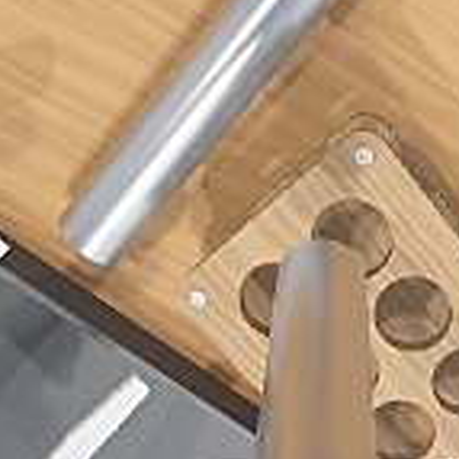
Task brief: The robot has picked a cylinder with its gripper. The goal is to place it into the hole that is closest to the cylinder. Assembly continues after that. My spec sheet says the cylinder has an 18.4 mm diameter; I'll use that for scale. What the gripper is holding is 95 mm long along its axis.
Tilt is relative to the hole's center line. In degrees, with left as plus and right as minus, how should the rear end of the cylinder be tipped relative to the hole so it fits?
+2.4°

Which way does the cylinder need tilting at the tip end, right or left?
Right

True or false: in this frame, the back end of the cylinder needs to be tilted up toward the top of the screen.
True

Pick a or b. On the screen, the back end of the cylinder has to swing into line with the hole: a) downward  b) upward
b

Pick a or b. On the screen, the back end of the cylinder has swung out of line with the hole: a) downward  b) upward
a

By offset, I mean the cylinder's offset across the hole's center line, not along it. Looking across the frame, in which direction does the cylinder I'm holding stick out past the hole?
To the left.

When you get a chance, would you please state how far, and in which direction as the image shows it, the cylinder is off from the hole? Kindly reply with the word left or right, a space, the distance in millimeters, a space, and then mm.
left 5 mm

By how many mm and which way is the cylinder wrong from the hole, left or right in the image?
5 mm left
